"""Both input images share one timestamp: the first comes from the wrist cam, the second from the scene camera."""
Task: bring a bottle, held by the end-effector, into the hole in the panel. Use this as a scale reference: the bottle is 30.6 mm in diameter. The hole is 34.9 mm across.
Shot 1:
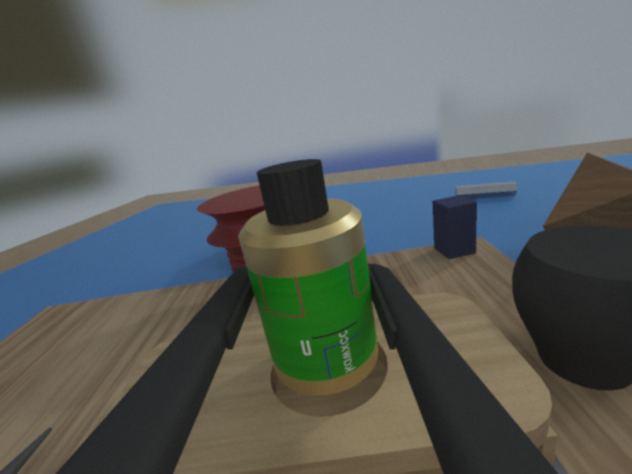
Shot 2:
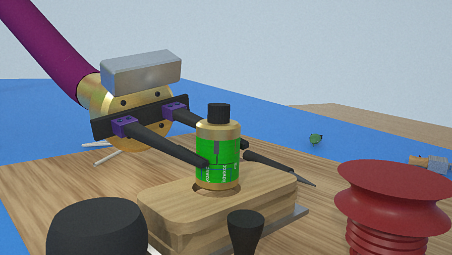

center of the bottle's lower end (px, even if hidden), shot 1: [326, 357]
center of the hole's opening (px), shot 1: [328, 364]
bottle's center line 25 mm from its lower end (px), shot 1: [312, 284]
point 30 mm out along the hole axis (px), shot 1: [310, 276]
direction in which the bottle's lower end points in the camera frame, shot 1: [0.17, 0.92, 0.36]
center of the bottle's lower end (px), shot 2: [216, 183]
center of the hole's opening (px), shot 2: [216, 187]
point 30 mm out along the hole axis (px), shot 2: [217, 146]
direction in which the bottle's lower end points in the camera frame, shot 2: [-0.03, 0.97, 0.23]
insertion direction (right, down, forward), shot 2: [-0.03, 0.97, 0.22]
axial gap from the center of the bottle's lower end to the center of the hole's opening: 2.6 mm
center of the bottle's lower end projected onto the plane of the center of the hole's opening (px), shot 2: [216, 187]
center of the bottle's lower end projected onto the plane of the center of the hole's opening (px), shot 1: [327, 364]
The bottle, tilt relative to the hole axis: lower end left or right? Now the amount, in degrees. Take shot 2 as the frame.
0°
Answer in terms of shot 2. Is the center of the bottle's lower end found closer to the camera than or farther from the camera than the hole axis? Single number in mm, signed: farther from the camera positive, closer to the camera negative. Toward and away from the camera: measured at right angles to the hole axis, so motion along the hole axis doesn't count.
0.0
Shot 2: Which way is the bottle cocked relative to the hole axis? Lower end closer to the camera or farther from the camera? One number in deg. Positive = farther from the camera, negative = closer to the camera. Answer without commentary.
0
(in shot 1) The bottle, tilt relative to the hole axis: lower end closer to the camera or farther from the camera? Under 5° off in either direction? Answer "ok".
ok
